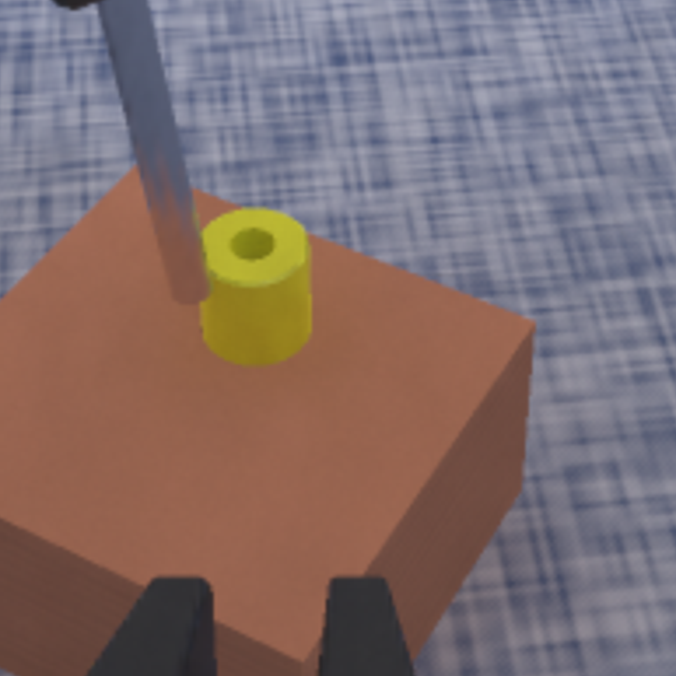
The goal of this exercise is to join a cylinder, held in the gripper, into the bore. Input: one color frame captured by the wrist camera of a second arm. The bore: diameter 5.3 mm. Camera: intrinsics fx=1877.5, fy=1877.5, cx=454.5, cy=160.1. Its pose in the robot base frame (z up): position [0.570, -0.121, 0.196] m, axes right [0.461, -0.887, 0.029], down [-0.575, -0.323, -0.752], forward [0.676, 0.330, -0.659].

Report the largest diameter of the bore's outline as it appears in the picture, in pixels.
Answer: 46 px
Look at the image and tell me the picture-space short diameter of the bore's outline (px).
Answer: 32 px
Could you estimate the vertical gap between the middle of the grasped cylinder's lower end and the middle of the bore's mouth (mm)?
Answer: 1.8 mm
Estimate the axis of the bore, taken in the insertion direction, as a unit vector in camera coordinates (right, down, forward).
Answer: [-0.03, 0.75, 0.66]
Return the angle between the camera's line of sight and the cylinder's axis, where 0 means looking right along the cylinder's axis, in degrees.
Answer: 41°
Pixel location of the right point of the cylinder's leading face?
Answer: [213, 285]
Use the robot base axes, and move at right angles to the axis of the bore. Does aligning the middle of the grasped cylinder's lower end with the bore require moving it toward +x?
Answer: yes
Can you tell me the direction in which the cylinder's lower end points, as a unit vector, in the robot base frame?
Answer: [0.11, -0.04, -0.99]
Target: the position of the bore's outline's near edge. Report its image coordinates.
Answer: [253, 260]
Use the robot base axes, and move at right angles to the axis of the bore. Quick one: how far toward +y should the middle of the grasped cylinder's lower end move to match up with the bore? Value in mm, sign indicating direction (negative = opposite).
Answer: -1.0
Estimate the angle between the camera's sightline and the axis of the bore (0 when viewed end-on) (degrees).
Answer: 46°
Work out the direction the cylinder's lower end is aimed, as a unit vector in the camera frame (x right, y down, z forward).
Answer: [0.06, 0.69, 0.72]
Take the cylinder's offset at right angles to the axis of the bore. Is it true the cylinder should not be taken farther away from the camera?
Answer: No
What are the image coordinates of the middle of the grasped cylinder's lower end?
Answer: [191, 288]
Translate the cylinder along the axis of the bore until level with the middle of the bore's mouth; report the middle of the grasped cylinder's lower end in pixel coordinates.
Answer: [192, 299]
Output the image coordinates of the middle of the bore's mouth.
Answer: [252, 244]
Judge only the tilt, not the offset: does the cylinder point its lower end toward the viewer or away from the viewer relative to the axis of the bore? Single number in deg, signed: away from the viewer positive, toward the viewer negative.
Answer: 4
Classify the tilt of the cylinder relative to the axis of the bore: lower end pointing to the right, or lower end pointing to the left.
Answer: right
